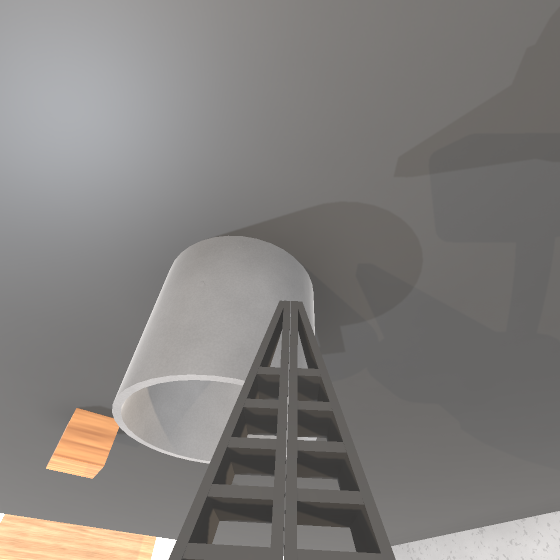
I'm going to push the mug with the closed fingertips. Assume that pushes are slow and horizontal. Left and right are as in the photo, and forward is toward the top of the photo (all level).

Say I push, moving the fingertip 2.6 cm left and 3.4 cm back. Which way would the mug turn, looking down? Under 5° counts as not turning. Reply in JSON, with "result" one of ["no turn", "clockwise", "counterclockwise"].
{"result": "counterclockwise"}

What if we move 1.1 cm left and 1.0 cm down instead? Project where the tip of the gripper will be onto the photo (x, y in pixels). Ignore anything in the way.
[260, 287]

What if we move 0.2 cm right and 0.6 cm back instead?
[295, 322]

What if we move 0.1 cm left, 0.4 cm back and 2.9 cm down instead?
[290, 261]

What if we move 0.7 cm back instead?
[290, 323]
